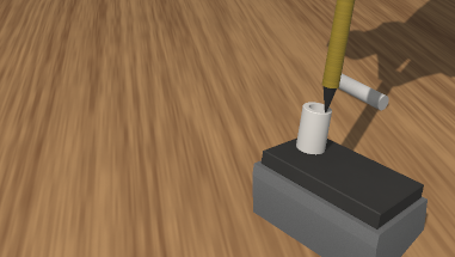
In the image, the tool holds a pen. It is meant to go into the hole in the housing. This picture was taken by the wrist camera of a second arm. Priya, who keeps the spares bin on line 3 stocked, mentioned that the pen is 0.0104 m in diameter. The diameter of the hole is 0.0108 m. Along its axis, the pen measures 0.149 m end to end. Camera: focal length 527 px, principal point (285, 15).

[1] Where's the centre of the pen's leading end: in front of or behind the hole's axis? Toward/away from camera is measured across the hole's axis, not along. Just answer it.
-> In front

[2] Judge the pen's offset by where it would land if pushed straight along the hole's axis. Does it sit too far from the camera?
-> No.

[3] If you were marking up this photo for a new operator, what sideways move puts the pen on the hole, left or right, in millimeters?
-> Left, 5.2 mm

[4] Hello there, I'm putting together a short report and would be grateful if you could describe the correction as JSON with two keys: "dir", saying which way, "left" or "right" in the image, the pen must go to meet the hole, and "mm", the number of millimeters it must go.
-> {"dir": "left", "mm": 5.2}
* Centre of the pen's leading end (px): (325, 112)
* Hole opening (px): (317, 107)
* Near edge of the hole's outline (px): (316, 110)
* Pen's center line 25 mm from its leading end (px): (332, 72)
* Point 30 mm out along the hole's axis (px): (325, 60)
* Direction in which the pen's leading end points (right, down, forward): [-0.15, 0.97, 0.20]
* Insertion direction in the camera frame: [-0.15, 0.97, 0.19]
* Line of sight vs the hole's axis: 70 deg

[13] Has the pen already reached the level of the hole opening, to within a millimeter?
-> Yes
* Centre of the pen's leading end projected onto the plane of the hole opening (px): (325, 112)
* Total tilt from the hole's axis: 0 deg
